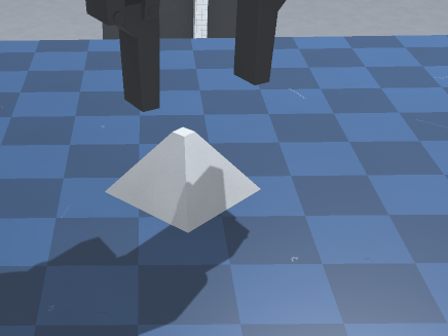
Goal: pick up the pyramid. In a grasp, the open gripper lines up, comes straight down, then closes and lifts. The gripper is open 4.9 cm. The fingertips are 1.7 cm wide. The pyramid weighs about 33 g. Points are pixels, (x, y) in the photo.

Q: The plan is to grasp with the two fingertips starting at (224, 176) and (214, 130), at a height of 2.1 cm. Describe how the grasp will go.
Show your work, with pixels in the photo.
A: Way in: clear.
The fingers overlap it by 0.8 cm from their tips.
They meet a corner or a slope.
That's too steep for friction to hold.
Answer: It slips out of the fingers as they lift.
